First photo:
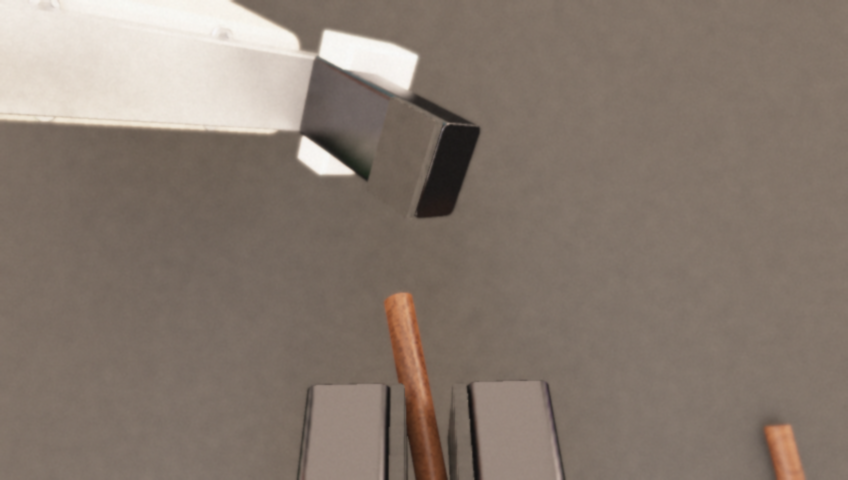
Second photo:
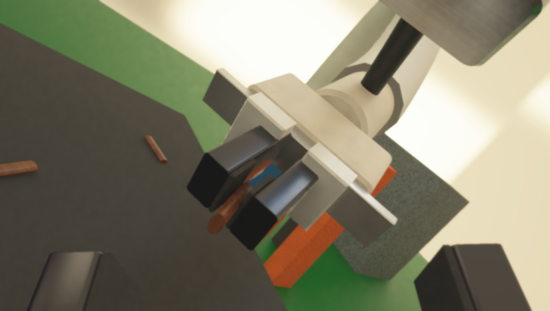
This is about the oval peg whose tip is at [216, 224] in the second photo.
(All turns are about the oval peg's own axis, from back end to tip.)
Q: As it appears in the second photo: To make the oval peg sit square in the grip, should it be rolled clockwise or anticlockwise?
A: Clockwise
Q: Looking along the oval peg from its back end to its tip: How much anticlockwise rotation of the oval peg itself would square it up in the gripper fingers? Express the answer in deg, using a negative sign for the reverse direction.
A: 6.5
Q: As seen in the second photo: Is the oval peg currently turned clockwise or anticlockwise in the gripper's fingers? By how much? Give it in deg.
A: 6.5 deg anticlockwise
